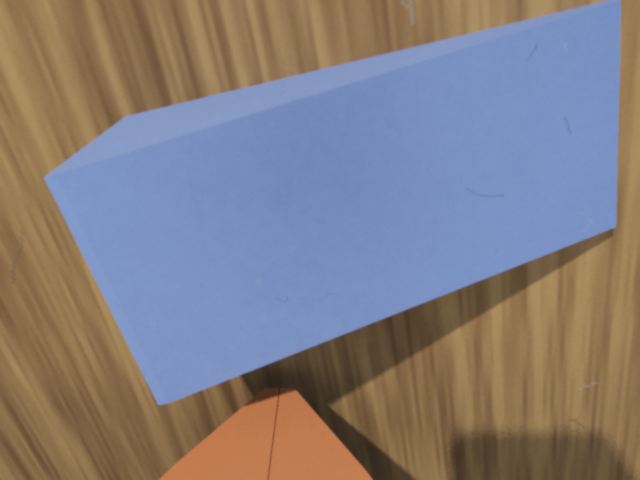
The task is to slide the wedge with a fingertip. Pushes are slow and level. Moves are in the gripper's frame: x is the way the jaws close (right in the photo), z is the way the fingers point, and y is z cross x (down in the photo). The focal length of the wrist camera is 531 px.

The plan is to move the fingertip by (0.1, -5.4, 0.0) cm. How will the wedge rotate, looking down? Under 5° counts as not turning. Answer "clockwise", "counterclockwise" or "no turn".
clockwise
